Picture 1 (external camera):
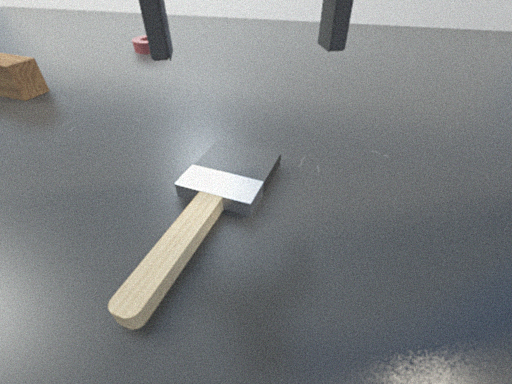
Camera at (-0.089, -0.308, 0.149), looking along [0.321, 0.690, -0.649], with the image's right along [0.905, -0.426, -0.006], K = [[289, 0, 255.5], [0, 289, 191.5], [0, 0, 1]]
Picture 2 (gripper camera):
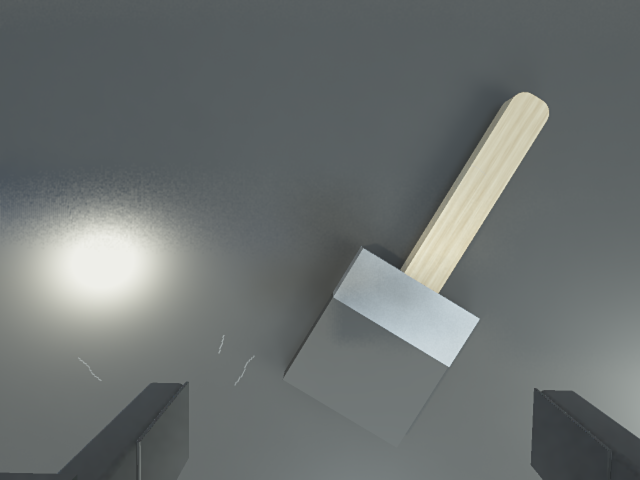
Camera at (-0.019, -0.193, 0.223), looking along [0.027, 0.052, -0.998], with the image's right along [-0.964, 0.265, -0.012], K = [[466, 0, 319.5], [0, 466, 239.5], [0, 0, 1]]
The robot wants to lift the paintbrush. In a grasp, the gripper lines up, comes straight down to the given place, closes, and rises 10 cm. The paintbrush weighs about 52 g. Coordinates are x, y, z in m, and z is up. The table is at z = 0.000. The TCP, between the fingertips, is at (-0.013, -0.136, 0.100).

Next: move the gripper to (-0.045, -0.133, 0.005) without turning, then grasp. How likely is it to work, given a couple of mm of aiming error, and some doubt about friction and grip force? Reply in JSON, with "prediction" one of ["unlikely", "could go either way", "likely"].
{"prediction": "unlikely"}

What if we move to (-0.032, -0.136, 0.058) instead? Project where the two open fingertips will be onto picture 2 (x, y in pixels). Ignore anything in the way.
(275, 353) and (532, 358)

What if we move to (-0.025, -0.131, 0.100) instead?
(236, 427) and (579, 434)

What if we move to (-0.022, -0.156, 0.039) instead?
(243, 299) and (475, 303)

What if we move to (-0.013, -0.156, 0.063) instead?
(205, 318) and (469, 323)

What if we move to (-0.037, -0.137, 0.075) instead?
(281, 362) and (568, 367)
